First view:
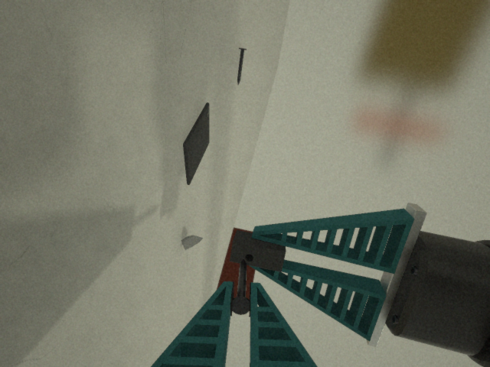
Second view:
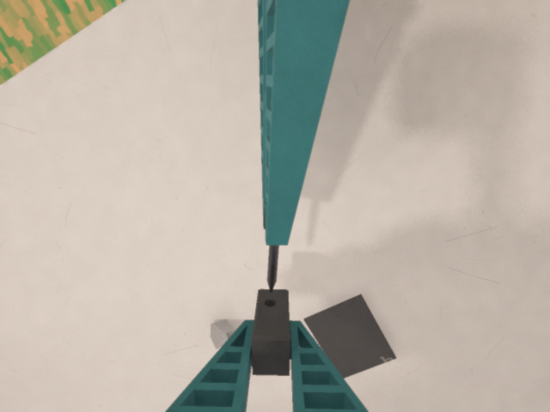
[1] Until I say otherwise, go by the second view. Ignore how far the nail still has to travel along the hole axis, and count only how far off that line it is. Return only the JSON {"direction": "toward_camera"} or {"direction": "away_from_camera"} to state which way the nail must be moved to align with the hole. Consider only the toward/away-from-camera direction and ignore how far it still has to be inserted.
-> {"direction": "toward_camera"}

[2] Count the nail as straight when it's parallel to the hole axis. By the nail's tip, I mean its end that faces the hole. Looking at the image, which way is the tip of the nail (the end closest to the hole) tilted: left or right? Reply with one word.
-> left

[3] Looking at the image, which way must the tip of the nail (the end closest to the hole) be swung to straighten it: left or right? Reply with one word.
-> right

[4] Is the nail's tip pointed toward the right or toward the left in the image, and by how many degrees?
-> Toward the left, 3°

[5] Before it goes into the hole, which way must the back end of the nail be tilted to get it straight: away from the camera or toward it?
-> The back end must be tilted 6° away from the camera.

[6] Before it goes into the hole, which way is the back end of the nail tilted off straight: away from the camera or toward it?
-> The back end is tilted 6° toward the camera.
